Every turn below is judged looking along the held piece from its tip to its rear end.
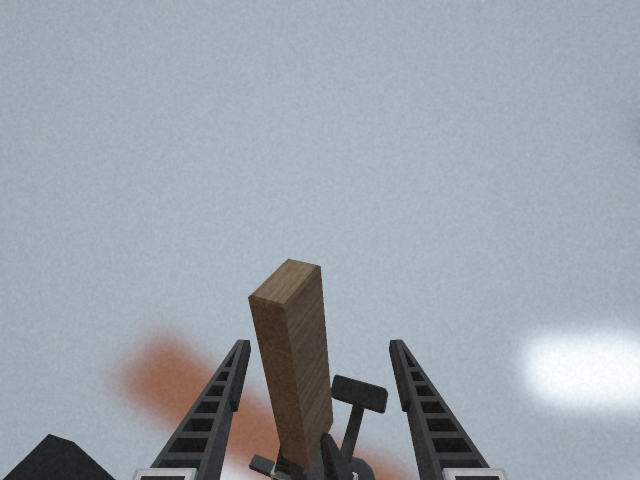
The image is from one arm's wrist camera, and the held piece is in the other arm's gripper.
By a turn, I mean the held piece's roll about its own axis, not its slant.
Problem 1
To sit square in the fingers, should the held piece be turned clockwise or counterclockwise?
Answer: counterclockwise

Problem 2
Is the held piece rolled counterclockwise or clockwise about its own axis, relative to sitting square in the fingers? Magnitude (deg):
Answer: 5° clockwise
